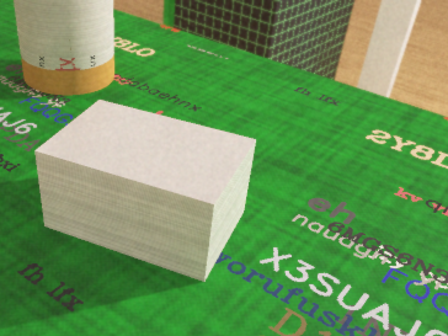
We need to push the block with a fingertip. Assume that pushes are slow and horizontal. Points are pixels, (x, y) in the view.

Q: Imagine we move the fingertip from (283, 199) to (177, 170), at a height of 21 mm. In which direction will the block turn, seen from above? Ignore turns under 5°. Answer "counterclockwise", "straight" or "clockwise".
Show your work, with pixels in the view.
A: In the view, it goes mostly left.
The center of mass is at (147, 183). Projected to the push's height, it's at (148, 178).
The push's line passes above the center of mass.
Pushing left, above the center of mass, turns it counterclockwise.
Answer: counterclockwise
